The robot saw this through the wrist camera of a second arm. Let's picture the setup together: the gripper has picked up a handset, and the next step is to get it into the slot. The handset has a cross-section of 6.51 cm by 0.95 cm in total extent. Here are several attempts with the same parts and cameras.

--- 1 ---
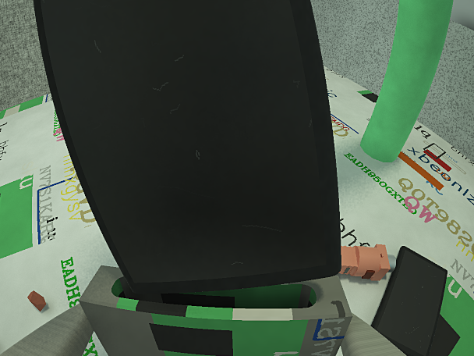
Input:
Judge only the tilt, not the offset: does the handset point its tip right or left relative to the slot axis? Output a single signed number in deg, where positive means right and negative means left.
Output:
12
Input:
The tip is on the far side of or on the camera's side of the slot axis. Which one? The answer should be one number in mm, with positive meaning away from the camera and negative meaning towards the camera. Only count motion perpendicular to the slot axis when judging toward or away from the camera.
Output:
-1.1
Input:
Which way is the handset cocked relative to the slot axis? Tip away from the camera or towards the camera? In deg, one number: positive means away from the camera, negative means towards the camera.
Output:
-2
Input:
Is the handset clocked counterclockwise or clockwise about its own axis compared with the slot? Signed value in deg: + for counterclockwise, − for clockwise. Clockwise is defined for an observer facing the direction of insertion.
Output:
-3
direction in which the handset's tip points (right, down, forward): [0.20, 0.90, 0.38]

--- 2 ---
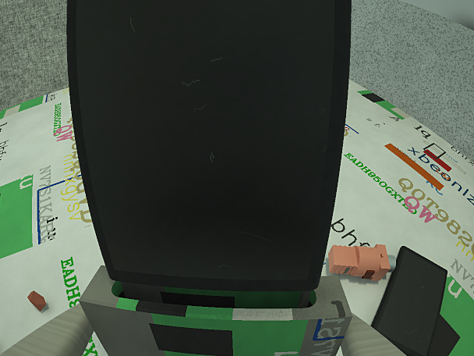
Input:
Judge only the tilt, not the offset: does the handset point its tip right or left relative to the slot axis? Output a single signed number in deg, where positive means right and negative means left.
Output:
0
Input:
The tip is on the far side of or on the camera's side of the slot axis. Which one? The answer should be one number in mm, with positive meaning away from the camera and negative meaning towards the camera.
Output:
0.3
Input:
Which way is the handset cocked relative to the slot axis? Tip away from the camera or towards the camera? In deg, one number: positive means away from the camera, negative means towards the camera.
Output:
0
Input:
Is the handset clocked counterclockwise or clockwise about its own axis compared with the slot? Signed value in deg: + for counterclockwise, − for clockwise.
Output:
0
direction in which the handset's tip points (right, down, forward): [-0.01, 0.92, 0.40]

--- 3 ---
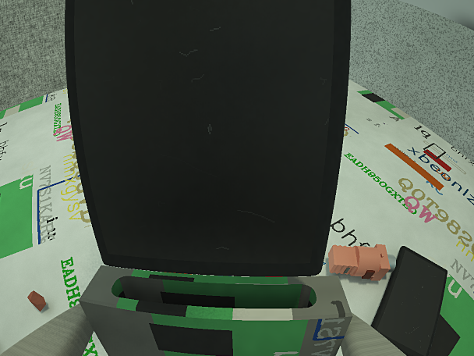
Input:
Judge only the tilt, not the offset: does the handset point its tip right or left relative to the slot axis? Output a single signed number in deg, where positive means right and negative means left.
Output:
0
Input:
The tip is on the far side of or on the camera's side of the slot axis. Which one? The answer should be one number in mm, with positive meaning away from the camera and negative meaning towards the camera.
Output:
0.0
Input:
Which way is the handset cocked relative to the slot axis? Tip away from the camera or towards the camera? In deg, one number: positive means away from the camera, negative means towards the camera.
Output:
0
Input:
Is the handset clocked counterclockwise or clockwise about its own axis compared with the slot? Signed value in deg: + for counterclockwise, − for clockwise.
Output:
0
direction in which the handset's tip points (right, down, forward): [-0.01, 0.92, 0.40]

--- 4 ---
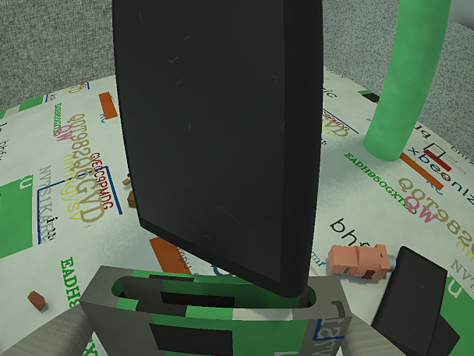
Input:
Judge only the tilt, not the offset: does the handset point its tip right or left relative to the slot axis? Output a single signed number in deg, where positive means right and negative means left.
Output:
2
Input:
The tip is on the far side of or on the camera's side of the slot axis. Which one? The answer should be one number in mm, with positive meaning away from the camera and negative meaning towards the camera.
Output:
7.8
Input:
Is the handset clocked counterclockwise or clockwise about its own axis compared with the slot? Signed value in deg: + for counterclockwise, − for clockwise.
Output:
-34
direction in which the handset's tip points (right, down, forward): [0.03, 0.92, 0.40]
